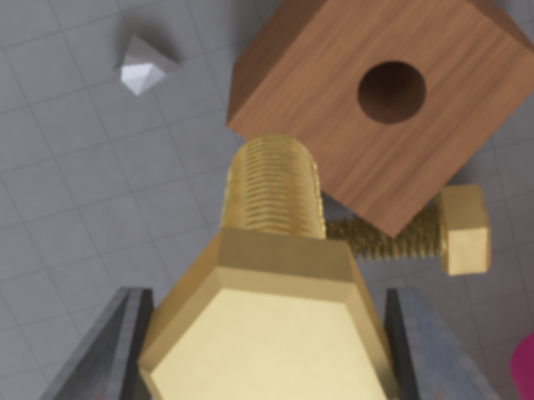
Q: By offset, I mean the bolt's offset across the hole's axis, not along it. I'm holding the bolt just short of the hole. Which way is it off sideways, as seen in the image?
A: Left.

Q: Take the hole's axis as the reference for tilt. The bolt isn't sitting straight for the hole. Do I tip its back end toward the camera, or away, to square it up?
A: Away

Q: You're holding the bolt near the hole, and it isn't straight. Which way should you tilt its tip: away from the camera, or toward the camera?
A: toward

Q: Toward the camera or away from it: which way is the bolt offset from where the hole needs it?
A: Toward
